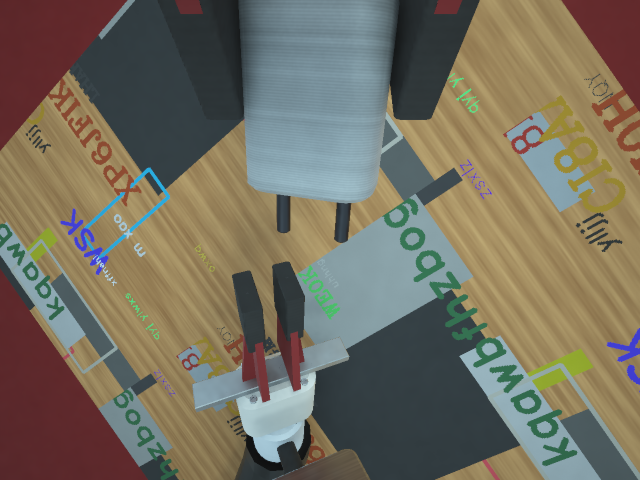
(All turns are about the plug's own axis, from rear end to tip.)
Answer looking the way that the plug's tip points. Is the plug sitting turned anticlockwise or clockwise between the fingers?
Clockwise
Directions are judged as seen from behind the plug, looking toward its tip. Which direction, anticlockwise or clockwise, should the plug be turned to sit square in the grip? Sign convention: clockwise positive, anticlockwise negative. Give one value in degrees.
-15.7
